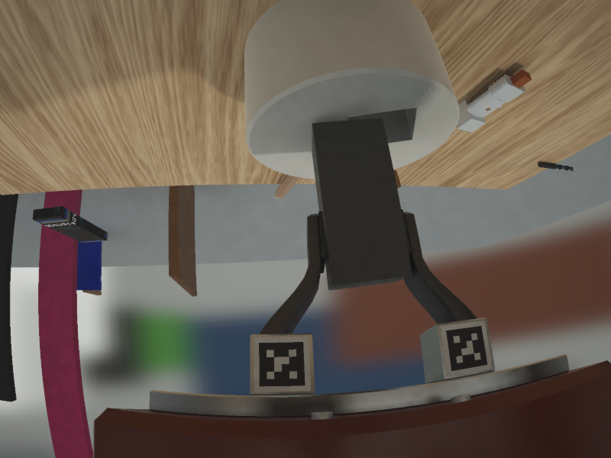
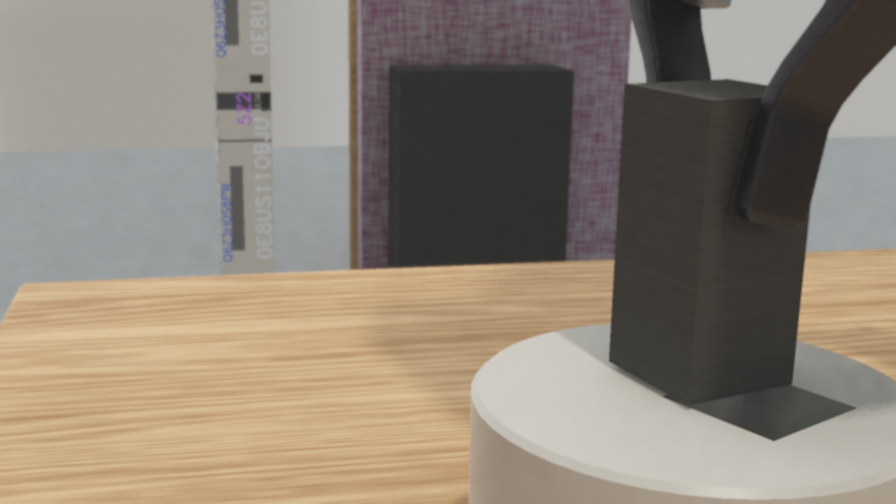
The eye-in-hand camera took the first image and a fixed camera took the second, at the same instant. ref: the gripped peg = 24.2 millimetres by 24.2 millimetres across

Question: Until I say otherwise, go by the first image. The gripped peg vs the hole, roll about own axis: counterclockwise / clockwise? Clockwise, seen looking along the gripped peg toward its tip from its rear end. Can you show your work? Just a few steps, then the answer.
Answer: Across its tip, its midline runs from (312, 140) to (376, 135)
Matched to the hole, that would run from (312, 143) to (377, 132)
So it's rolled about 11° clockwise
=> clockwise
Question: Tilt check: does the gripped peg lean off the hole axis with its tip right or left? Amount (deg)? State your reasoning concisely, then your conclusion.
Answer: Tip at (344, 137)
50 mm back along its center line: (365, 273)
If it were straight, that would be at (363, 273)
The difference has a component of 1.2 px right
At about 3.03 px/mm, that's 1.2 / 3.03 = 0.4 mm
Its rear end leans asin(0.4 / 50) = 0° that way
=> 0 degrees
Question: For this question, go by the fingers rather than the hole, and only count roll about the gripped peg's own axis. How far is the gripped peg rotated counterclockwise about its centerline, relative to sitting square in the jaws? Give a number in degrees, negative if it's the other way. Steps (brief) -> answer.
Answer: Across its tip, its midline runs from (312, 140) to (376, 135)
Square in the fingers, that would run from (312, 139) to (376, 135)
So it's rolled about 2° counterclockwise
=> 2
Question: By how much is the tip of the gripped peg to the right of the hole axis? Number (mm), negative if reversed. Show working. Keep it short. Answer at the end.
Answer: Tip at (344, 137), hole at (382, 129)
Gap along the axis ≈ 1.2 mm
Pushed straight in, it lands at (344, 134)
Its miss has a component of 38.6 px left
Scale that way ≈ 2.69 px/mm
Offset = 38.6 / 2.69 = 14.3 mm
=> -14.3
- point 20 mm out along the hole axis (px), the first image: (392, 179)
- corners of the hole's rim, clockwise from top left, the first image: (346, 117), (417, 107), (412, 139), (353, 148)
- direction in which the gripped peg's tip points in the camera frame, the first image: [-0.10, -0.97, 0.24]
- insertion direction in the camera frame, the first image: [-0.09, -0.97, 0.24]
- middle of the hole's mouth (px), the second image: (758, 402)
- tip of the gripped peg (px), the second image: (698, 372)
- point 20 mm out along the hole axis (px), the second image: (768, 295)
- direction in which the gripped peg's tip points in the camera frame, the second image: [-0.02, 0.97, 0.26]
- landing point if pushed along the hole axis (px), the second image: (697, 378)
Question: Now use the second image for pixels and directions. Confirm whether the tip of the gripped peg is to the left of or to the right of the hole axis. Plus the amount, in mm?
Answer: left, 11.2 mm
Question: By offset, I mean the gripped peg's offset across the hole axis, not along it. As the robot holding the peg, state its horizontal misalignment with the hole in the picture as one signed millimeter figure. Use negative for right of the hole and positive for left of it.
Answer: +11.2 mm
